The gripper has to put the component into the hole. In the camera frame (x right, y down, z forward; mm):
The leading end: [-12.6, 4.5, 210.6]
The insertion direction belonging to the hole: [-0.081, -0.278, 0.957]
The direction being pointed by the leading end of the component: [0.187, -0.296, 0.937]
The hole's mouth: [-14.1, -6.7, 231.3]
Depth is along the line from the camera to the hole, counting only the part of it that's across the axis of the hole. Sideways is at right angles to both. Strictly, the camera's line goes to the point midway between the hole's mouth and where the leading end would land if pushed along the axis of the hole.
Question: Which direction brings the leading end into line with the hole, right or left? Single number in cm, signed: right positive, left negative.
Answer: 0.06
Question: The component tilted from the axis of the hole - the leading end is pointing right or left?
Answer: Right
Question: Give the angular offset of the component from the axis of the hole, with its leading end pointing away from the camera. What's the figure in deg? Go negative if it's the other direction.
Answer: 0
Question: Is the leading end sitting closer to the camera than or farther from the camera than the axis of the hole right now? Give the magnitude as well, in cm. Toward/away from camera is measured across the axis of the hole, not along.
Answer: Farther, 0.50 cm
